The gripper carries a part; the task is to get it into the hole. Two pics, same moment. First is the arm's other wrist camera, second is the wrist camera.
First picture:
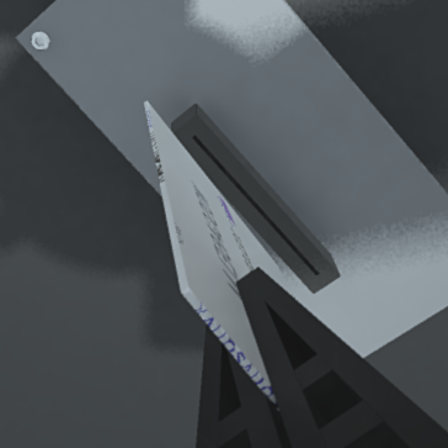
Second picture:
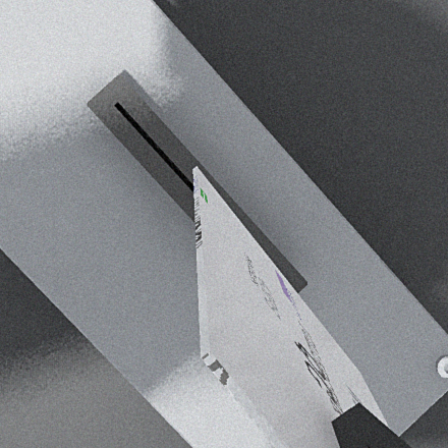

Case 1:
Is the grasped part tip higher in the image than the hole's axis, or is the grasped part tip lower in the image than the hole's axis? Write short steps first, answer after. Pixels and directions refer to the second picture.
Tip at [278, 272], hole at [200, 195]
Gap along the axis ≈ 16.6 mm
Pushed straight in, it lands at [261, 256]
Its miss has a component of 61.1 px toward the bottom of the picture
Scale that way ≈ 4.49 px/mm
Offset = 61.1 / 4.49 = 13.6 mm
Answer: lower
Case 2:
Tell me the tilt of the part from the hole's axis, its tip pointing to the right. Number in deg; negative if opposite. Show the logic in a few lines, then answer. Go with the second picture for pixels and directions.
Tip at [278, 272]
50 mm back along its center line: [326, 392]
If it were straight, that would be at [365, 357]
The difference has a component of 38.1 px to the left
At about 7.48 px/mm, that's 38.1 / 7.48 = 5.1 mm
Its back end leans asin(5.1 / 50) = 6° that way, so its tip points to the right
Answer: +6
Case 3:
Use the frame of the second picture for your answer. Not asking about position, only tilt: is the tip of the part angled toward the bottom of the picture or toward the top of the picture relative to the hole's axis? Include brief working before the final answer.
Tip at [278, 272]
50 mm back along its center line: [326, 392]
If it were straight, that would be at [365, 357]
The difference has a component of 34.0 px toward the bottom of the picture
At about 7.52 px/mm, that's 34.0 / 7.52 = 4.5 mm
Its back end leans asin(4.5 / 50) = 5° that way, so its tip points toward the top of the picture
Answer: up
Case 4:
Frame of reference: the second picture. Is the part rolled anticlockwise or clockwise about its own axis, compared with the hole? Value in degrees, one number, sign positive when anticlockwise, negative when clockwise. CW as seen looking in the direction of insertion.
-4
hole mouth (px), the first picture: [256, 206]
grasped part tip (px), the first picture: [212, 185]
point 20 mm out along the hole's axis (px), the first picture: [267, 245]
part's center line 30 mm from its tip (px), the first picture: [236, 239]
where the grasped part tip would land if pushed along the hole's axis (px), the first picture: [209, 159]
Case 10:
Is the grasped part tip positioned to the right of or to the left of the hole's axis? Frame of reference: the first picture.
left
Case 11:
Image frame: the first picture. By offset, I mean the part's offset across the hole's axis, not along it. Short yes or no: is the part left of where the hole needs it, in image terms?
Yes
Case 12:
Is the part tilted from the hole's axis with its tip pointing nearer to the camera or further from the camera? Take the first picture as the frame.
further
